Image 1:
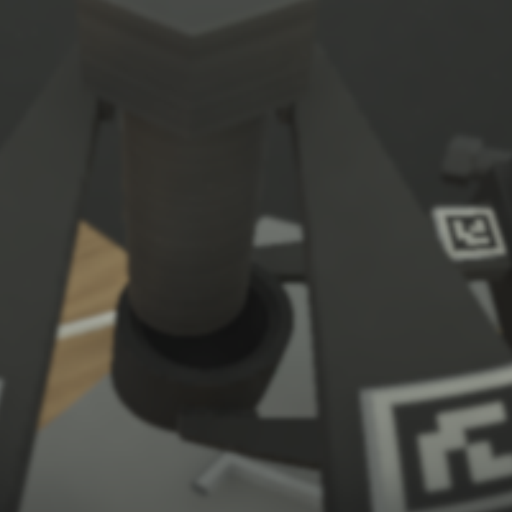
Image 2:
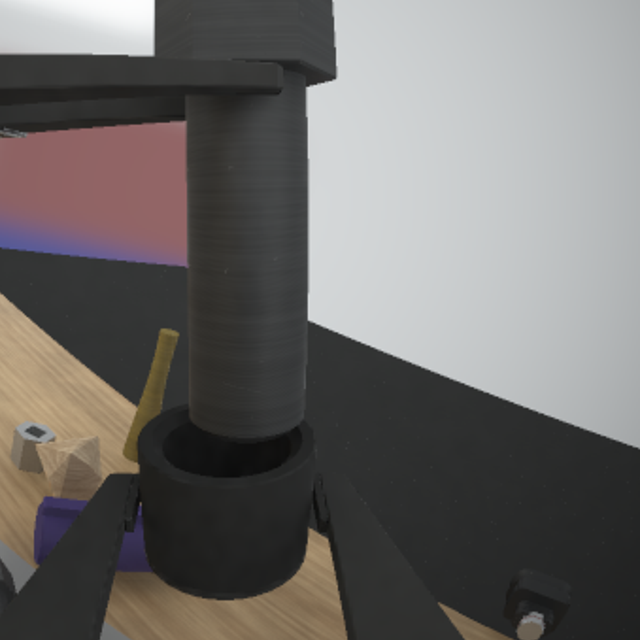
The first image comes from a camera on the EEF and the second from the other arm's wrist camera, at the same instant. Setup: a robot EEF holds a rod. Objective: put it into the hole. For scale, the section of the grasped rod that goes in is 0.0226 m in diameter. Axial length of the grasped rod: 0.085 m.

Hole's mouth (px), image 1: [205, 313]
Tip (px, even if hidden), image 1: [187, 294]
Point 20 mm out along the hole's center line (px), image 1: [218, 262]
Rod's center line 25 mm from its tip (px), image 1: [190, 225]
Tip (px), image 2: [246, 422]
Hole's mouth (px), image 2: [227, 436]
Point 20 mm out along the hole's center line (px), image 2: [227, 341]
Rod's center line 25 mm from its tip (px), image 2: [247, 300]
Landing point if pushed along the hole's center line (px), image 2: [246, 426]
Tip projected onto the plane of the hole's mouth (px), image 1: [186, 297]

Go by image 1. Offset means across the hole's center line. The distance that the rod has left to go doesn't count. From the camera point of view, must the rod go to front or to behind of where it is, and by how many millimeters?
To front, 3 mm

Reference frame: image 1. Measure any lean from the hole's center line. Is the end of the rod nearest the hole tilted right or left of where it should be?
right

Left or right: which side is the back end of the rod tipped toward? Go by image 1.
Left
